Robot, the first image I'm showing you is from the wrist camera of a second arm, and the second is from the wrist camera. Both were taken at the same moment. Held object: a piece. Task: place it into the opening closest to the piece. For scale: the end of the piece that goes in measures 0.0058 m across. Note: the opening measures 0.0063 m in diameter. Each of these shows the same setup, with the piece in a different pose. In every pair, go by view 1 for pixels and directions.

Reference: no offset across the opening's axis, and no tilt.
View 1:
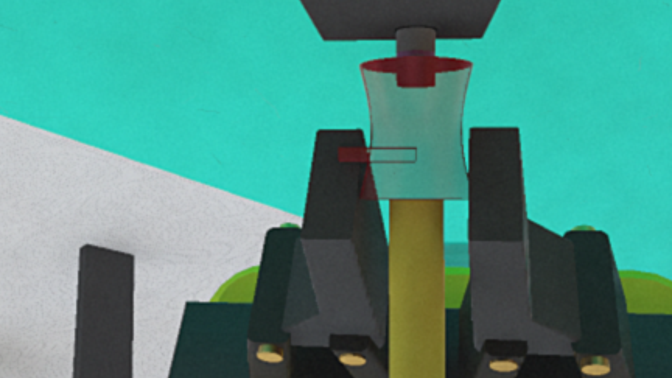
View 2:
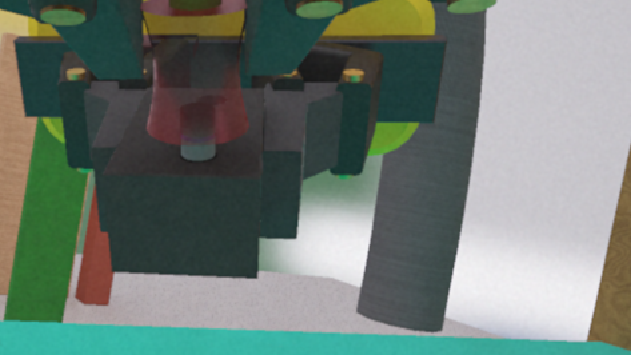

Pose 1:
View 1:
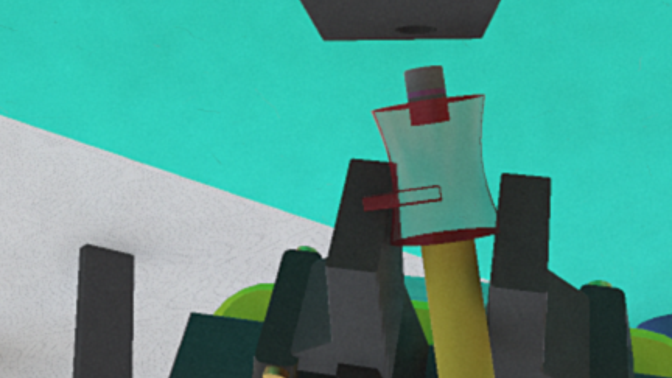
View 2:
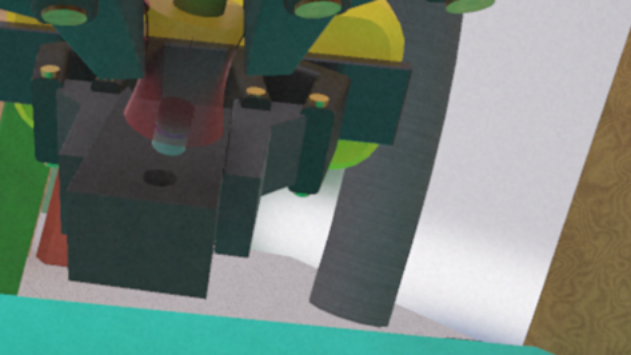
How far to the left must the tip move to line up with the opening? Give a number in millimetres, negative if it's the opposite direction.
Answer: 1.1
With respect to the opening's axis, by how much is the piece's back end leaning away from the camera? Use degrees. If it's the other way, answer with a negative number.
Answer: 3
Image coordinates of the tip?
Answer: (423, 68)

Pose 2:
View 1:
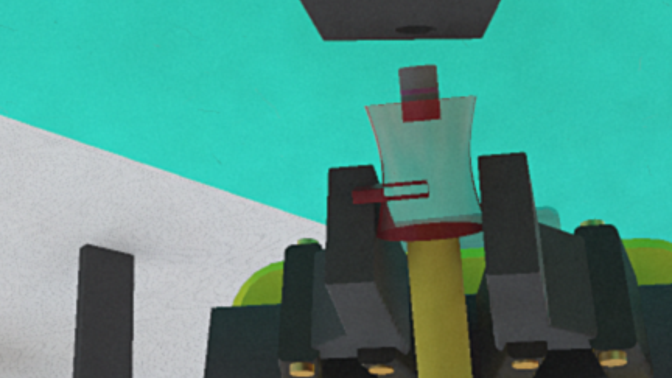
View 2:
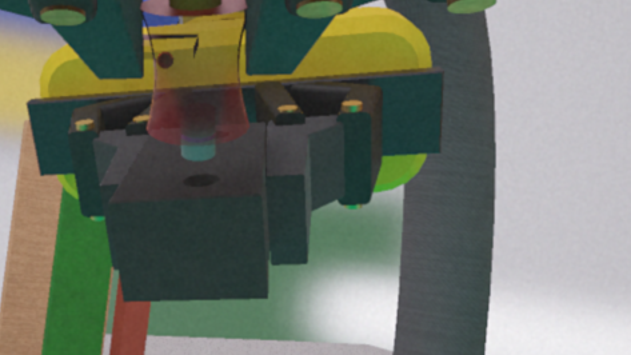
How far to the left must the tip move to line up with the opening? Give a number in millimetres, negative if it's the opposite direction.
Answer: 0.2
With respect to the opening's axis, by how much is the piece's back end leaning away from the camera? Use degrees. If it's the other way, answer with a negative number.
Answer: 6
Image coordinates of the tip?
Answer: (417, 66)
